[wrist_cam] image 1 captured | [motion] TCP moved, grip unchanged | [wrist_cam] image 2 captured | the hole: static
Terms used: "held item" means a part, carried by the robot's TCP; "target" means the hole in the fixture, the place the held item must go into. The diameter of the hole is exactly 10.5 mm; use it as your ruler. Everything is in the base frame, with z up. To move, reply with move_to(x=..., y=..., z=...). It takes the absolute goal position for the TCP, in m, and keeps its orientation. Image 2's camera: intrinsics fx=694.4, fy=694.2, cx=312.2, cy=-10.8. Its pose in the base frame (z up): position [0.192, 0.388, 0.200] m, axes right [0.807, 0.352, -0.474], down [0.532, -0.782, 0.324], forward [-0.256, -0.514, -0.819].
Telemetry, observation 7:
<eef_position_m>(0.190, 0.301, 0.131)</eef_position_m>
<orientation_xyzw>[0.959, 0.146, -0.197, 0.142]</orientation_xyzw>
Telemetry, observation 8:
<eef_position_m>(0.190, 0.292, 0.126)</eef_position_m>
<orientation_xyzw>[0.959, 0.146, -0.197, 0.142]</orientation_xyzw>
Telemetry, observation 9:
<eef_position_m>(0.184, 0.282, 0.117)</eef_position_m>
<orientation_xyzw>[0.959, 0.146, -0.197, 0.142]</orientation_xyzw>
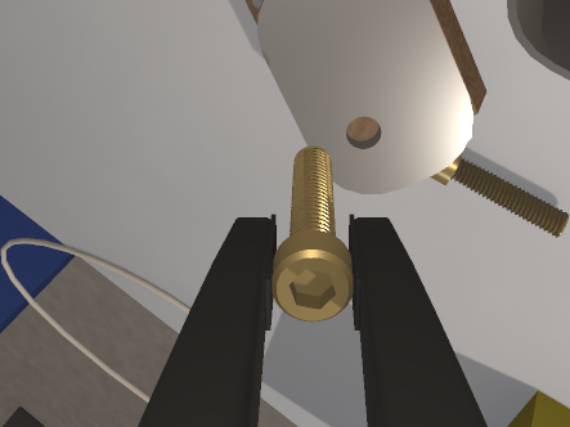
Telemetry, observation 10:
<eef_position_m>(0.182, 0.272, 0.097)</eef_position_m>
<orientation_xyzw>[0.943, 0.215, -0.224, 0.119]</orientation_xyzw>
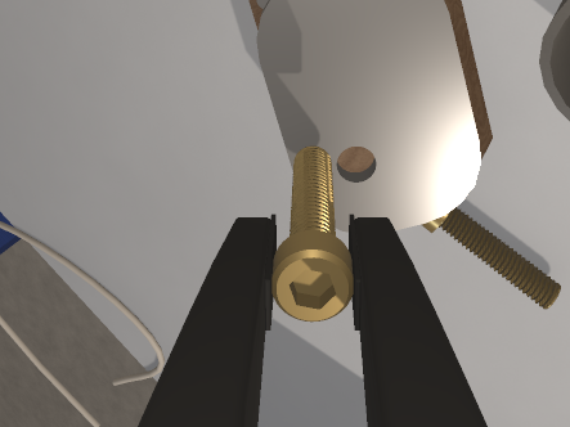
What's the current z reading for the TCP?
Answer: 0.097

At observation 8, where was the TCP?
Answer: (0.190, 0.292, 0.126)

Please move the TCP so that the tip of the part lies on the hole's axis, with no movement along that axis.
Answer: move_to(x=0.193, y=0.273, z=0.092)
